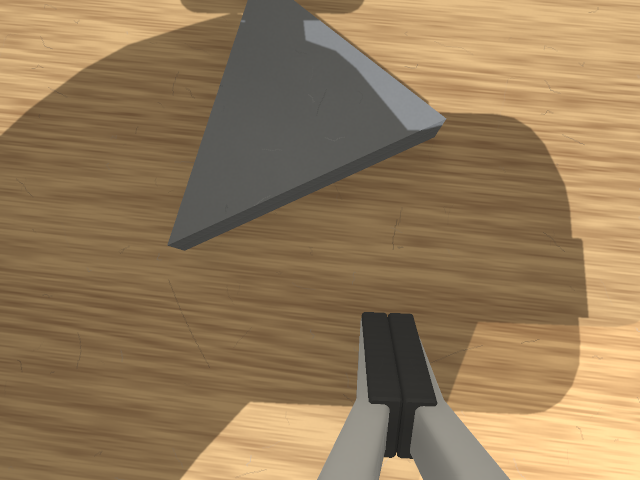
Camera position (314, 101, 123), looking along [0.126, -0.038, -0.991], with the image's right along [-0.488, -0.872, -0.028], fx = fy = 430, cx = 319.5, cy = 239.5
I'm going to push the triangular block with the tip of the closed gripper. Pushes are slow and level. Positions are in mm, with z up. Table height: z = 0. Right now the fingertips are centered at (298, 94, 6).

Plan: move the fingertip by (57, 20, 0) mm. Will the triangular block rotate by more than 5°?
Yes.
